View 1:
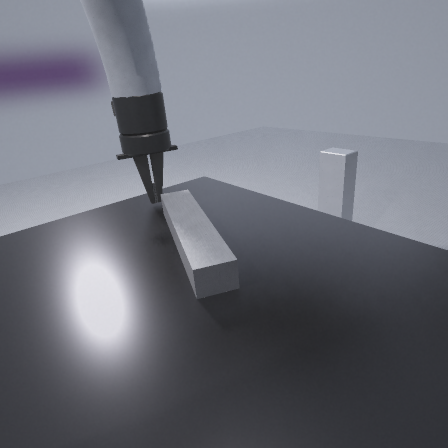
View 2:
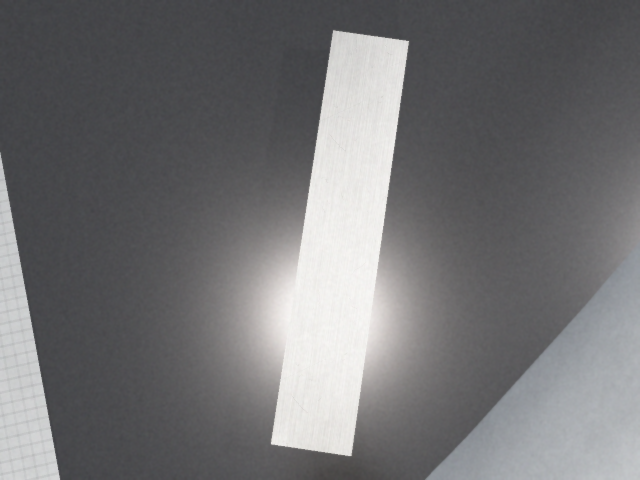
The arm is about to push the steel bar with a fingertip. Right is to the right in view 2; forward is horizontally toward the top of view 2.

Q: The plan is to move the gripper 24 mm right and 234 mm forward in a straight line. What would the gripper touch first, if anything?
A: The steel bar
